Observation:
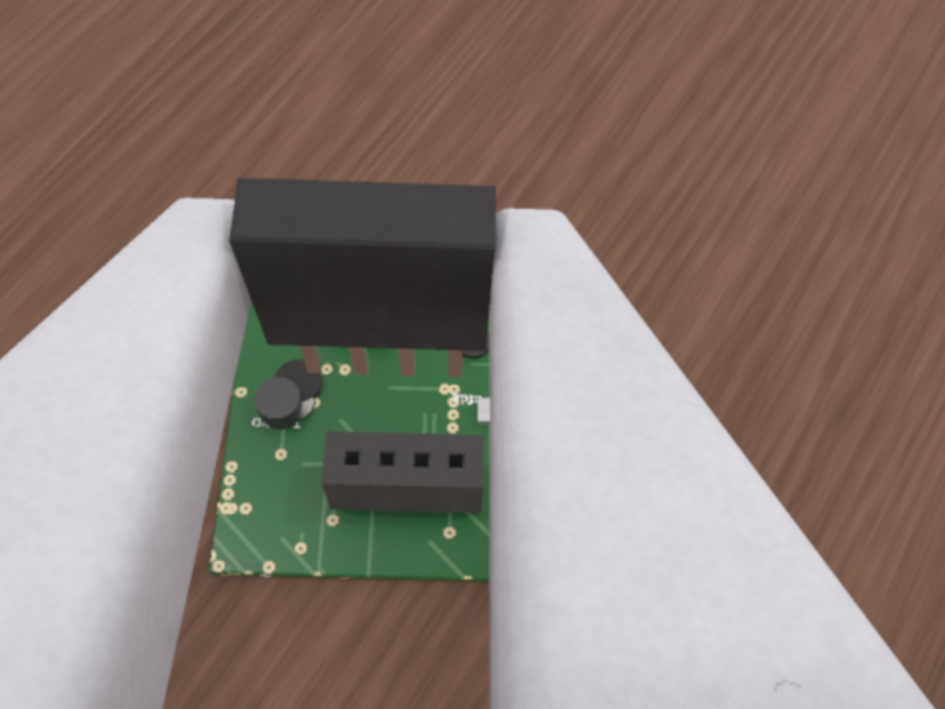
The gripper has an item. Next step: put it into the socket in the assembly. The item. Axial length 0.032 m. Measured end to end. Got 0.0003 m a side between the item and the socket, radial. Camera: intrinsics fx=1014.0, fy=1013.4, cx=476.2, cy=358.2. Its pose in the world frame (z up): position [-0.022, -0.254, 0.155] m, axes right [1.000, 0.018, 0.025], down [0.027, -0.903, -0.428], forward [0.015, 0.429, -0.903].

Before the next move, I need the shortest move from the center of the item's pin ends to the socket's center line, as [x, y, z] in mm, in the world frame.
[0.3, 3.6, 0.0]
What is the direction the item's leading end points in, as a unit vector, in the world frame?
[-0.01, 0.02, -1.00]
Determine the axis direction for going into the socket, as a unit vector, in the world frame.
[0.00, 0.00, -1.00]
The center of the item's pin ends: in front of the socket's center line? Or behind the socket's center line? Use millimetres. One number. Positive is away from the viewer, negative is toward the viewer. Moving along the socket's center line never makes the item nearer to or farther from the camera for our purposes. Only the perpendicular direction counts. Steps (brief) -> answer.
Leading end at (385, 368), socket at (403, 459)
Gap along the axis ≈ 39.2 mm
Pushed straight in, it lands at (400, 482)
Its miss has a component of 22.7 px toward the viewer
Scale that way ≈ 6.52 px/mm
Offset = 22.7 / 6.52 = 3.5 mm
Answer: -3.5
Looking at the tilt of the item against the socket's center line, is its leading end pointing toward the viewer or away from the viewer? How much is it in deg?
Away, 1 degree
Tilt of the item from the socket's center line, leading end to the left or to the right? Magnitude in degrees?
0 degrees
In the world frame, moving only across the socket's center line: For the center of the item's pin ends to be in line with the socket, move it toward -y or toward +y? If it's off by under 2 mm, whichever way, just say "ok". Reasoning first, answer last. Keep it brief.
Move to the right ≈ 0.9 mm, along [0.99, 0.17, 0.00]
Move away from the viewer ≈ 3.5 mm, along [-0.17, 0.99, 0.00]
y: 0.9 × 0.17 + 3.5 × 0.99 = 3.6 mm
Answer: +y
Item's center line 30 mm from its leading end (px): (366, 223)
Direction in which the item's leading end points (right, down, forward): [-0.03, 0.41, 0.91]
